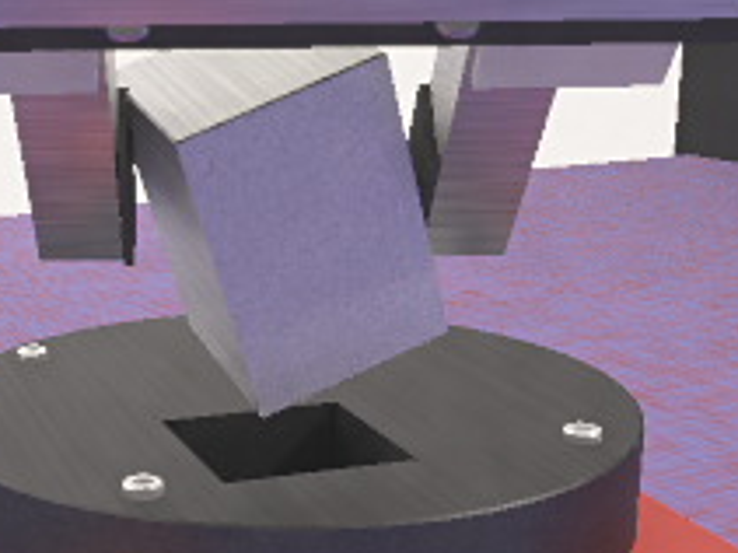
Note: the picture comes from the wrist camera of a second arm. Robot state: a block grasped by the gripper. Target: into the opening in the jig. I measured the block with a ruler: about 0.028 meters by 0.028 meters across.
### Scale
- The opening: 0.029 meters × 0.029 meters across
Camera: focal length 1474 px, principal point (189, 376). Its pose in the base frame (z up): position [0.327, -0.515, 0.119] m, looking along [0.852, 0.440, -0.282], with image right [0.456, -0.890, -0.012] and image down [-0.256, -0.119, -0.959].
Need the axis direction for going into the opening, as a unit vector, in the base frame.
[0.00, 0.00, -1.00]

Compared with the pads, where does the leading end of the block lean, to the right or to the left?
right

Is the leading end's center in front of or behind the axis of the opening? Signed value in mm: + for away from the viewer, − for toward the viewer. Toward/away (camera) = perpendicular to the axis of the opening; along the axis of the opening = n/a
-3.7

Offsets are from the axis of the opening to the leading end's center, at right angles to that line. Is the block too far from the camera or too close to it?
Too close to the camera, by 3.7 mm.

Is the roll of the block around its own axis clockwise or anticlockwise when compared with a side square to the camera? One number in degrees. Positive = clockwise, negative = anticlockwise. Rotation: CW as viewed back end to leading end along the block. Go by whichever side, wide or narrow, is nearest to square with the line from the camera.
-16

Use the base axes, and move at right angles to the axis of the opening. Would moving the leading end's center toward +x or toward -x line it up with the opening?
+x

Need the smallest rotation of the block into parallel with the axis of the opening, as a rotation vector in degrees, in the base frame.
[5, 23, 0]

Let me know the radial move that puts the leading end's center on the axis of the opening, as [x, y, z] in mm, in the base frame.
[1.8, 5.2, 0.0]

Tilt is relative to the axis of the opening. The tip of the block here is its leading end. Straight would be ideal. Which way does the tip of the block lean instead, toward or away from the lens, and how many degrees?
Away from the lens, 20°

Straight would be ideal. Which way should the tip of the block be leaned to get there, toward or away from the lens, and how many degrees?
Toward the lens, 20°

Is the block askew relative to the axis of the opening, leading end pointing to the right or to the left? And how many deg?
14 deg right

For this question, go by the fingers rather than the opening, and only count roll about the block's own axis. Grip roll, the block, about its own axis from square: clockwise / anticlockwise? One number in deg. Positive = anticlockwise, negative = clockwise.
21

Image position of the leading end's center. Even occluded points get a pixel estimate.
(313, 330)

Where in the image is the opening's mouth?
(284, 439)

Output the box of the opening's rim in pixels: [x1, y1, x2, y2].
[161, 401, 417, 483]

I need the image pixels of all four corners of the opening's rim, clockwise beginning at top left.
(161, 420), (336, 401), (417, 459), (222, 483)

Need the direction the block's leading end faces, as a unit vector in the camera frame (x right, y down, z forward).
[0.27, 0.79, 0.56]

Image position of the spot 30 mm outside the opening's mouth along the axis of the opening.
(285, 238)

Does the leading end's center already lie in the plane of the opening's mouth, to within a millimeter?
no

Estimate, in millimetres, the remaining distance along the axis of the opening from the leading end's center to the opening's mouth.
17.5 mm

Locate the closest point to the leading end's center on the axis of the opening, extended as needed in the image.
(284, 323)

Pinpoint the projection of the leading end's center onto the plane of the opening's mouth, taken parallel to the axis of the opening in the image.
(312, 447)

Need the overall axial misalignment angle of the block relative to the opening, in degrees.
24
